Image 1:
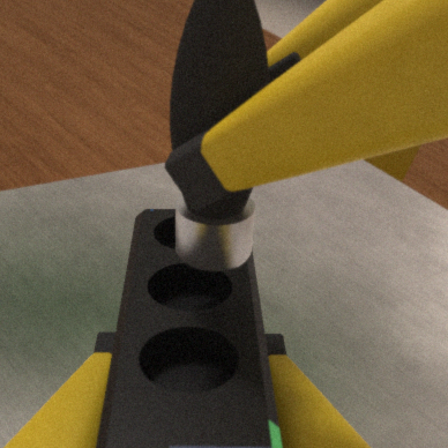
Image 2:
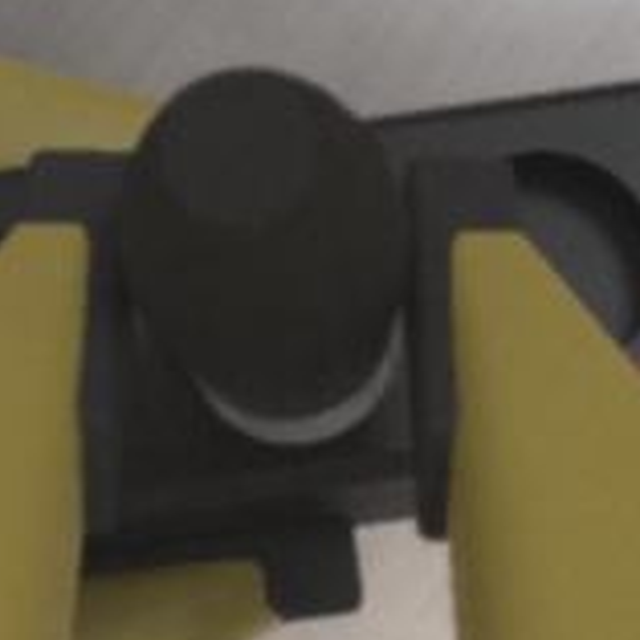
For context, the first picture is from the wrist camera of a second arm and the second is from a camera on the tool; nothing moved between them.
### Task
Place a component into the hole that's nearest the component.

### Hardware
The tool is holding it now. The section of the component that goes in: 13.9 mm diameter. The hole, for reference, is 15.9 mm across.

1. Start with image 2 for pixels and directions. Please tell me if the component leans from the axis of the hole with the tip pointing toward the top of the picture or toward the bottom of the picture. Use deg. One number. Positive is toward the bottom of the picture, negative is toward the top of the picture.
-1

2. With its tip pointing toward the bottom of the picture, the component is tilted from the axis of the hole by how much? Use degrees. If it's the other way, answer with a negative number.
-1

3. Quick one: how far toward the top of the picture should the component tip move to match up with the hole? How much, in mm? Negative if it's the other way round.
+4.0

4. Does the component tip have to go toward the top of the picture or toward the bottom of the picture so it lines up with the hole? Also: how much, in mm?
4.0 mm up

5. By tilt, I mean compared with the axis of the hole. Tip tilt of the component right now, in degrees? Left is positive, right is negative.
-2°

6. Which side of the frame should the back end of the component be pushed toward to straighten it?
Right

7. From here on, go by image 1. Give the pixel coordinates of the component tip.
(213, 250)

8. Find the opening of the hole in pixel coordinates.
(189, 285)

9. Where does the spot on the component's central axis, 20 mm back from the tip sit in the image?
(217, 149)

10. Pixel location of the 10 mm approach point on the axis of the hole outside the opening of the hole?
(190, 239)

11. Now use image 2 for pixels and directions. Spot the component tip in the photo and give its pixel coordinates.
(293, 337)

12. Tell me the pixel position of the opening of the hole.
(260, 301)

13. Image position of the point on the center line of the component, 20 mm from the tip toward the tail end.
(273, 267)

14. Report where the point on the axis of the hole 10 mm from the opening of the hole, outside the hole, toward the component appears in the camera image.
(256, 266)

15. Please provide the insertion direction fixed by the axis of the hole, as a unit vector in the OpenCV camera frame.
[0.03, 0.41, 0.91]

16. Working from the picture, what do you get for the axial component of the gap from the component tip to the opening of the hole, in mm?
6.6

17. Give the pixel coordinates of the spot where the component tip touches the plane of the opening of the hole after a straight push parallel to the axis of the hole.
(294, 358)

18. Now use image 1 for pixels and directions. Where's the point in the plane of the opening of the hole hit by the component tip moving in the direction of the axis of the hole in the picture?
(212, 280)
